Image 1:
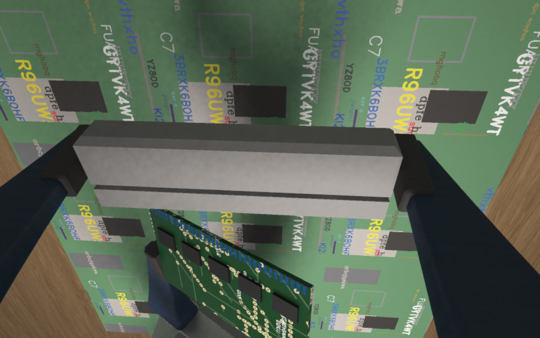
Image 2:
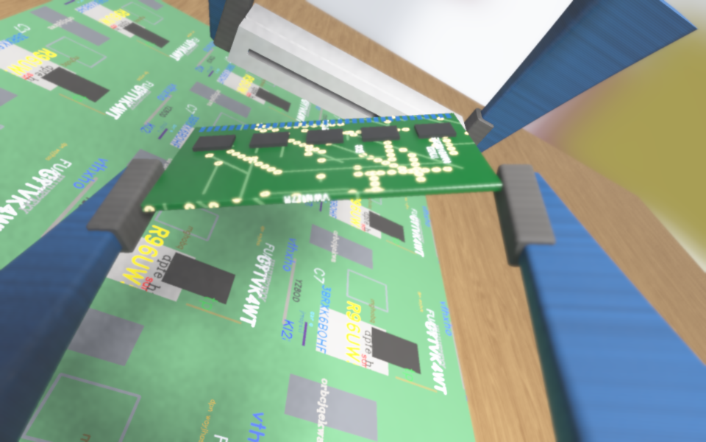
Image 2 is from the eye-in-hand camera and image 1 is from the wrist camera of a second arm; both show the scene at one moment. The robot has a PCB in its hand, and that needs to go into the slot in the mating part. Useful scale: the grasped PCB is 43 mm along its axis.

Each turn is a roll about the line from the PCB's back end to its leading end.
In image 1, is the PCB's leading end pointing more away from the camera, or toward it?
toward
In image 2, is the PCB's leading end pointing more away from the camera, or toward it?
away
